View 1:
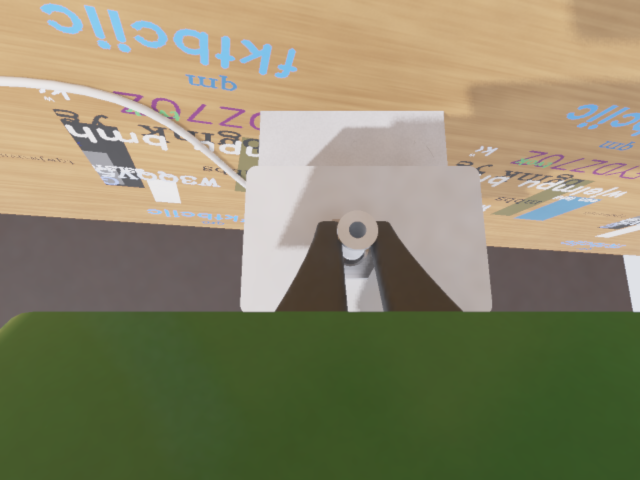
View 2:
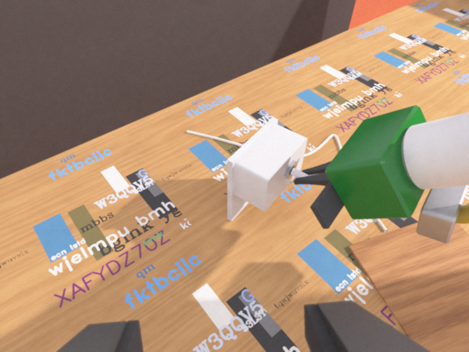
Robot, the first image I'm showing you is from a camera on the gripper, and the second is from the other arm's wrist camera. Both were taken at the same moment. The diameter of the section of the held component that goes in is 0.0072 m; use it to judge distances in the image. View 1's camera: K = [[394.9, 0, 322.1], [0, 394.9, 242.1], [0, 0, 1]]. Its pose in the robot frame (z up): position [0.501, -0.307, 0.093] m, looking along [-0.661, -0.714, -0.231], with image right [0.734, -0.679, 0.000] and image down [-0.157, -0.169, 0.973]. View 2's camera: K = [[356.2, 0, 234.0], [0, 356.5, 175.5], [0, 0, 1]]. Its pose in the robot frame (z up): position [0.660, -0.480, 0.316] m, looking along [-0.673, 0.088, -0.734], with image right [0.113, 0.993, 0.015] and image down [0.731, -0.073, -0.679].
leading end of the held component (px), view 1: (351, 247)
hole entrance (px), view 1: (350, 248)
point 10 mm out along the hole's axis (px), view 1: (352, 239)
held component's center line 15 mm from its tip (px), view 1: (356, 234)
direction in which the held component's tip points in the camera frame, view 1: [0.00, 0.23, 0.97]
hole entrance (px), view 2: (291, 170)
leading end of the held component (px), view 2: (292, 171)
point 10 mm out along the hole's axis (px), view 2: (301, 175)
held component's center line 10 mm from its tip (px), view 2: (301, 175)
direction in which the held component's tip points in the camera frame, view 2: [-0.81, -0.44, 0.39]
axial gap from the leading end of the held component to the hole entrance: 1 mm
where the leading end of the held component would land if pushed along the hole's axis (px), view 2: (291, 170)
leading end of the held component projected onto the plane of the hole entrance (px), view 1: (351, 248)
